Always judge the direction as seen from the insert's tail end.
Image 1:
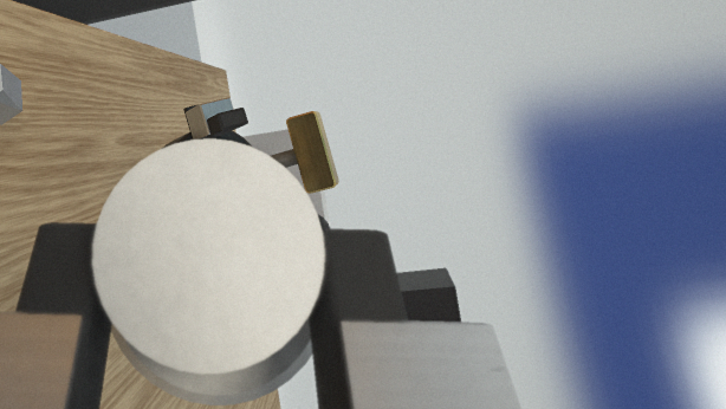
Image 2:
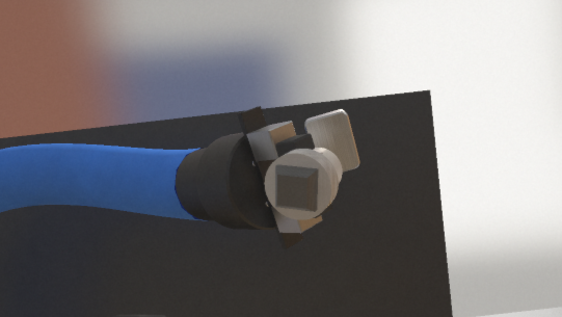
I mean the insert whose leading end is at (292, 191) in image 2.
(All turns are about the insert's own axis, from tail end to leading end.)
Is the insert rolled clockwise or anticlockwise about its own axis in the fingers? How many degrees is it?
18.5 deg anticlockwise

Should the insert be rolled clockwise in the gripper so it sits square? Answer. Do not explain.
Yes
